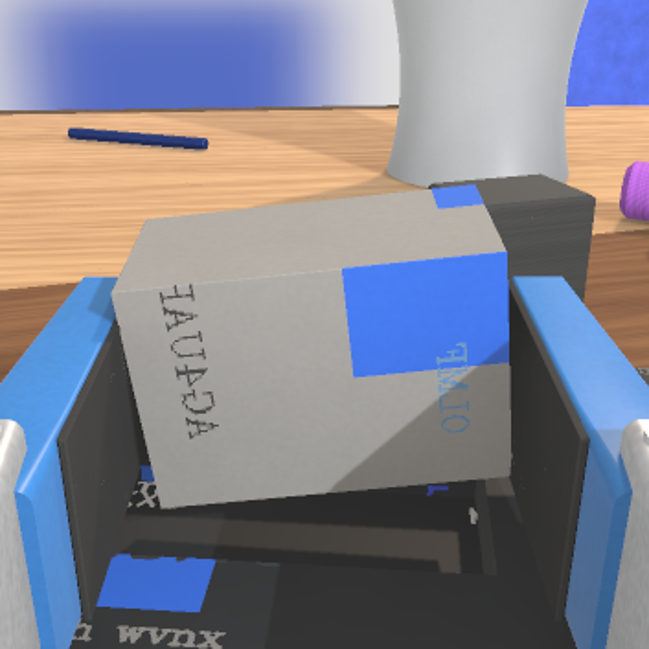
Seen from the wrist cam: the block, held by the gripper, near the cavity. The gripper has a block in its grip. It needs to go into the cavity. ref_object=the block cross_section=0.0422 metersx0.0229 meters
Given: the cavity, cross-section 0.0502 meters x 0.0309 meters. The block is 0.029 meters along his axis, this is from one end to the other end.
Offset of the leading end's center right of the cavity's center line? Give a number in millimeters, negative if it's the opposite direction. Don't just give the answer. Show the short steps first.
Leading end at (333, 440), cavity at (291, 490)
Gap along the axis ≈ 5.5 mm
Pushed straight in, it lands at (333, 476)
Its miss has a component of 41.7 px right
Scale that way ≈ 7.62 px/mm
Offset = 41.7 / 7.62 = 5.5 mm
So: 5.5

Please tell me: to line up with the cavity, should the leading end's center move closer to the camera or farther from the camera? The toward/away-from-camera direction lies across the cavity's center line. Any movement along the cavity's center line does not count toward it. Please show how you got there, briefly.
Leading end at (333, 440), cavity at (291, 490)
Gap along the axis ≈ 5.5 mm
Pushed straight in, it lands at (333, 476)
Its miss has a component of 13.8 px farther from the camera
Scale that way ≈ 4.09 px/mm
Offset = 13.8 / 4.09 = 3.4 mm
So: closer

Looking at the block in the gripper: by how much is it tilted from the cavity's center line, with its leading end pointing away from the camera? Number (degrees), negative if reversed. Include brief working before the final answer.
If it were straight, the block would be seen about 61° from end-on
It's seen about 57° from end-on
Its back end leans 61 - 57 = 4° closer to the camera, so its leading end points farther from the camera
So: 4

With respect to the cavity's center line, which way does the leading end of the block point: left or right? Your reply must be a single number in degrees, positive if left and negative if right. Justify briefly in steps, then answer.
Leading end at (333, 440)
20 mm back along its center line: (316, 302)
If it were straight, that would be at (335, 296)
The difference has a component of 18.7 px left
At about 8.23 px/mm, that's 18.7 / 8.23 = 2.3 mm
Its back end leans asin(2.3 / 20) = 7° that way, so its leading end points right
So: -7

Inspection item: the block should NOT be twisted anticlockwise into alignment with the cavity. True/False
True

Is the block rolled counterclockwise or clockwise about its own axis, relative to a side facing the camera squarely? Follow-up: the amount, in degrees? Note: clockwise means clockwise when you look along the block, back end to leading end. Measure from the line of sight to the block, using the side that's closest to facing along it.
clockwise, 3°

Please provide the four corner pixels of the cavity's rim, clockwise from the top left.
(134, 424), (479, 440), (497, 575), (62, 550)

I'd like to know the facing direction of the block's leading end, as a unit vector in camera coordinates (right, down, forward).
[0.11, 0.88, 0.46]

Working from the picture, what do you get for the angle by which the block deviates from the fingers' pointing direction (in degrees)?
88°

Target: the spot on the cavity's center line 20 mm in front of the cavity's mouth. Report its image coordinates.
(290, 348)
